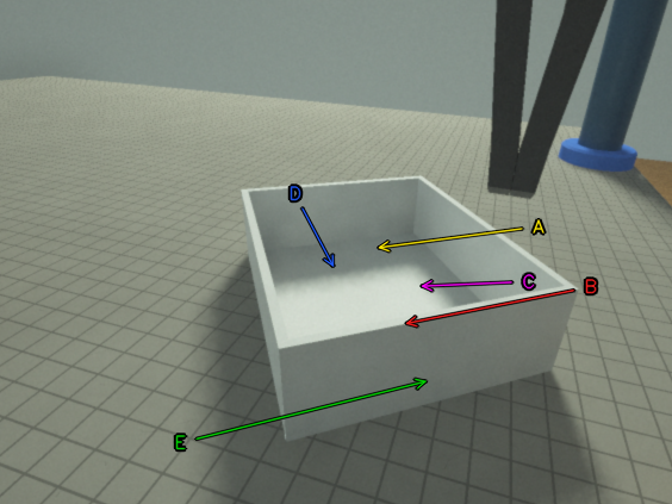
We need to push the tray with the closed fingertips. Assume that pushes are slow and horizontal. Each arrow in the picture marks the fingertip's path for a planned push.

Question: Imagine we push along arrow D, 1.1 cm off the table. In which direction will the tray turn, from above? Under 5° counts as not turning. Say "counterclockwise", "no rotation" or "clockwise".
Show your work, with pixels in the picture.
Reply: The push goes from [302, 208] to [332, 265].
In the picture, it goes mostly down.
The center of mass is at [374, 278]. Projected to the push's height, it's at [373, 285].
The push's line passes left of the center of mass.
Pushing down, left of the center of mass, turns it counterclockwise.
Answer: counterclockwise
